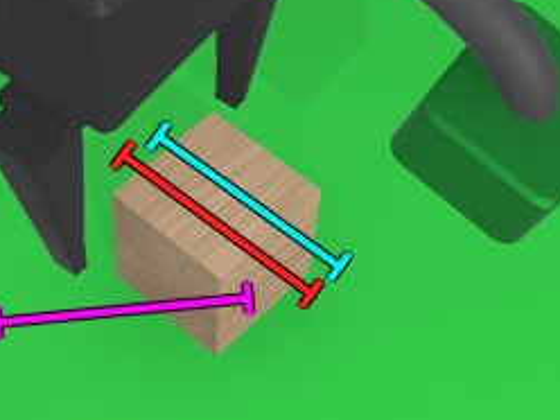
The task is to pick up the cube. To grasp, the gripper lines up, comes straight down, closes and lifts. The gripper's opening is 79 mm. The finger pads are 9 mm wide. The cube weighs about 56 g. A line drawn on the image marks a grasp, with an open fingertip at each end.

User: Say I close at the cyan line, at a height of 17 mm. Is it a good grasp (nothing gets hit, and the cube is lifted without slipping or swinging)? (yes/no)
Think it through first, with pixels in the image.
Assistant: Open fingertips: (158, 136) and (339, 266)
Way in: clear.
The fingers overlap it by 29 mm from their tips.
Width at the pads: 45 mm
Once gripped, the pads press on it head-on.
Weight: about 56 g
Center of mass: (214, 234), 22 mm horizontally from the middle of where it's gripped
The pads can hold that.
Answer: yes
